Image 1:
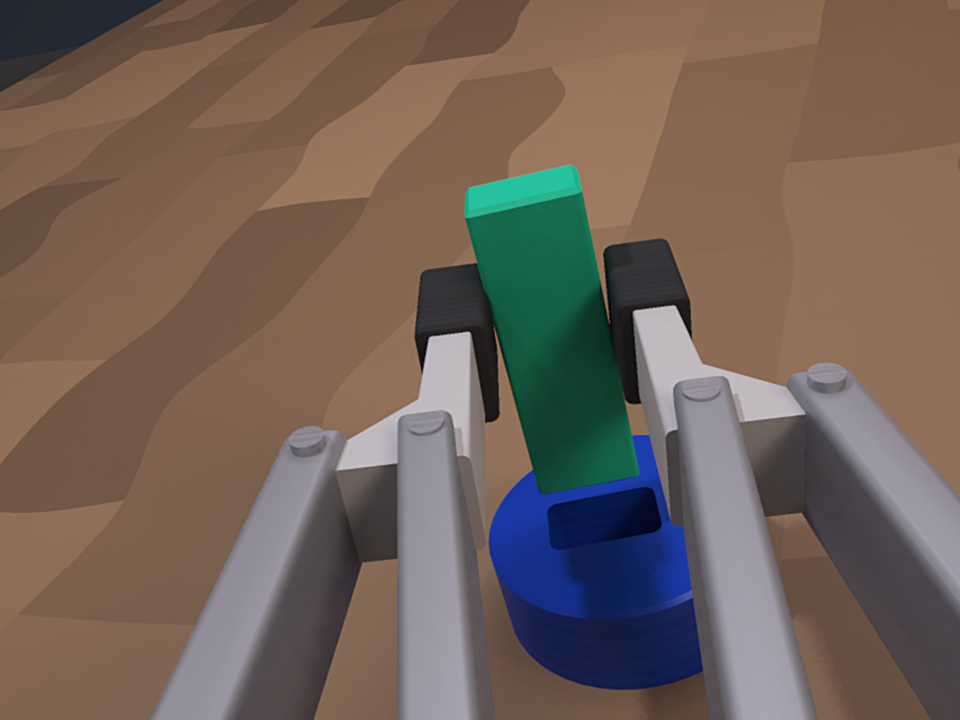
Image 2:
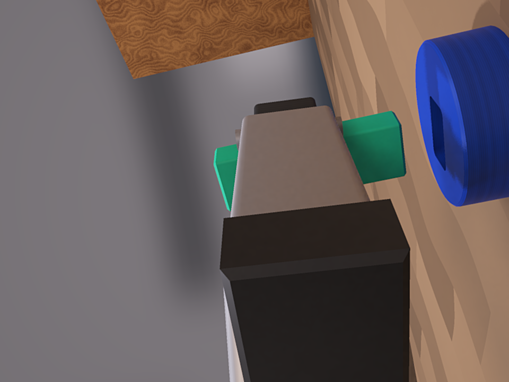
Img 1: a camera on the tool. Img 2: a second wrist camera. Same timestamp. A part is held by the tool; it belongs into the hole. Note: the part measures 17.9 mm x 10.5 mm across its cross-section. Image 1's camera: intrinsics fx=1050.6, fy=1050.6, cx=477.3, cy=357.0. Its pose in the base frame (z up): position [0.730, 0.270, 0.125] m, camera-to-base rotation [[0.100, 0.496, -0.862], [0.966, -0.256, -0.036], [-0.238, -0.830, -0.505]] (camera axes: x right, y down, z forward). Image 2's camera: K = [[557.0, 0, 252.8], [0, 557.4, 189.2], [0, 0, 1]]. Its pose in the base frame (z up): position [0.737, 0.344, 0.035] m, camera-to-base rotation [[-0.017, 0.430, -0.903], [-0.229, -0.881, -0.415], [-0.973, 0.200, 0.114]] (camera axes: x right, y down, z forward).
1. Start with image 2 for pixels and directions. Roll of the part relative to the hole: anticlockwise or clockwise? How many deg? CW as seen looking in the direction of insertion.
0.0°
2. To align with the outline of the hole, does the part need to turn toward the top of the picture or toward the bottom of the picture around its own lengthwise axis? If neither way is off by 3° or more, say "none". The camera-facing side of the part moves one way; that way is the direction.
none
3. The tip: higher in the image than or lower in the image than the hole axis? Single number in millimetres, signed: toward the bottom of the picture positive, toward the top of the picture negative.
0
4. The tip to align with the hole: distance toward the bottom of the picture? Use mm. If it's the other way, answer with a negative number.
0
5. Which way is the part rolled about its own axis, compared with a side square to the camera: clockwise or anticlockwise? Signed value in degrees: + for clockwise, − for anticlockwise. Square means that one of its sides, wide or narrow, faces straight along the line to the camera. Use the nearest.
28.8
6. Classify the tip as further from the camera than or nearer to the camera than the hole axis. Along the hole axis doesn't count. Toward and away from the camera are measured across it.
further
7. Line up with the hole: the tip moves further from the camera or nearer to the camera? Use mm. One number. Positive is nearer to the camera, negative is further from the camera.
1
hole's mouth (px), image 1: (602, 517)
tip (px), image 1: (587, 470)
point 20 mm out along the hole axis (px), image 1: (582, 431)
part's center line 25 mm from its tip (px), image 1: (560, 354)
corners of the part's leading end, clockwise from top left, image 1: (541, 464), (629, 447), (635, 477), (544, 494)
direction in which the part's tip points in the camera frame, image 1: [0.24, 0.83, 0.51]
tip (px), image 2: (400, 142)
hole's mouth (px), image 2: (437, 133)
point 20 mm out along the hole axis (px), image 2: (370, 147)
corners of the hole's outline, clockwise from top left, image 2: (429, 93), (442, 111), (446, 173), (433, 153)
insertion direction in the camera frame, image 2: [0.97, -0.20, -0.11]
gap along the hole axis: 11 mm
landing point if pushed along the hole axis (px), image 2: (437, 135)
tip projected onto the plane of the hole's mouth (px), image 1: (598, 516)
